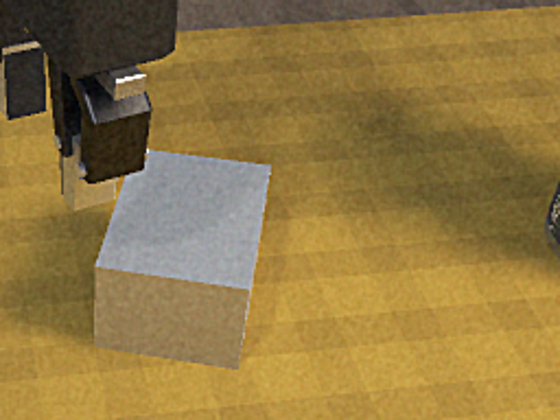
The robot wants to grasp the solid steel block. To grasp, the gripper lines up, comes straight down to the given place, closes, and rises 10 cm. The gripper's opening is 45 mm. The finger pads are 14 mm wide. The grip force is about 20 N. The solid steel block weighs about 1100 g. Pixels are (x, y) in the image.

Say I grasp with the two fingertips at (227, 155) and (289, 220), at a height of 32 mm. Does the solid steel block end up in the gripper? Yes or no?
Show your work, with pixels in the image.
Way in: clear.
The fingers overlap it by 7 mm from their tips.
They meet a corner or a slope.
That's too steep for friction to hold.
Answer: No
